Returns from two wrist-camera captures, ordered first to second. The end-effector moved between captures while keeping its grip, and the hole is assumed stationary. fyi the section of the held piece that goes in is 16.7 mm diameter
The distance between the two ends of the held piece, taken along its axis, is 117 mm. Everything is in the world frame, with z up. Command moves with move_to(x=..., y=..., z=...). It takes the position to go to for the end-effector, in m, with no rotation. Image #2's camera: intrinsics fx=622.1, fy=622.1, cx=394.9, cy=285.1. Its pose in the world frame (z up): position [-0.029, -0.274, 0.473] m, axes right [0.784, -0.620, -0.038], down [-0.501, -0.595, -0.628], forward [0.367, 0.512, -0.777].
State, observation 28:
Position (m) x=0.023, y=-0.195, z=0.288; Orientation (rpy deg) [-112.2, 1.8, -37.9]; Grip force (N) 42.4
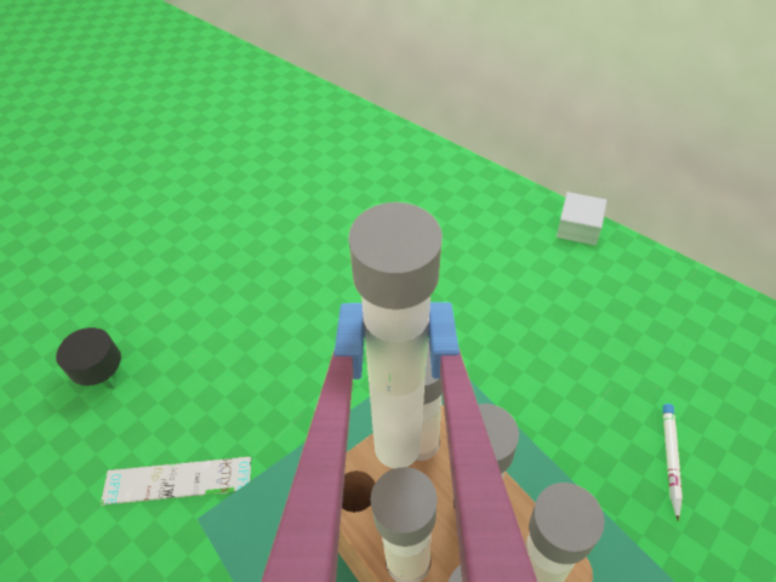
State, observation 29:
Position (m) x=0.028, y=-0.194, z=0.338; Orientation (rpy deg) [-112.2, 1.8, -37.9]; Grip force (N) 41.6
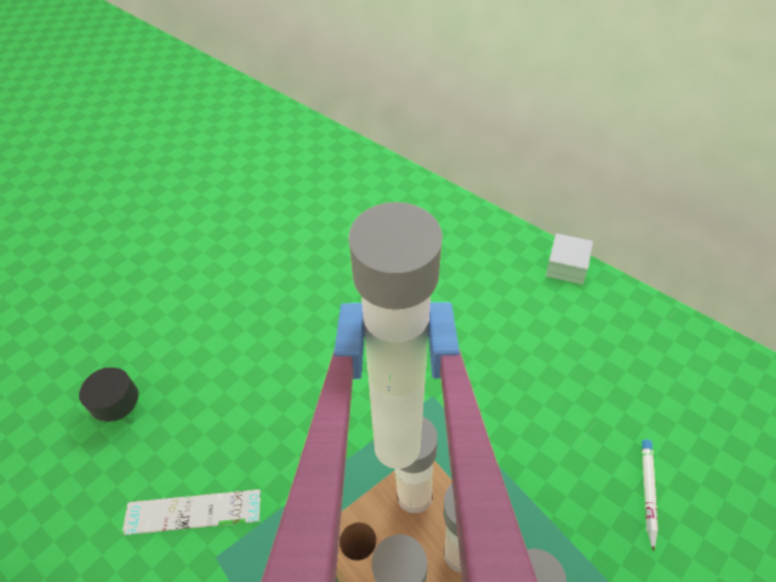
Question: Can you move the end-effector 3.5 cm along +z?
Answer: move_to(x=0.028, y=-0.194, z=0.373)
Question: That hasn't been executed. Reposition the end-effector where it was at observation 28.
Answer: move_to(x=0.023, y=-0.195, z=0.288)
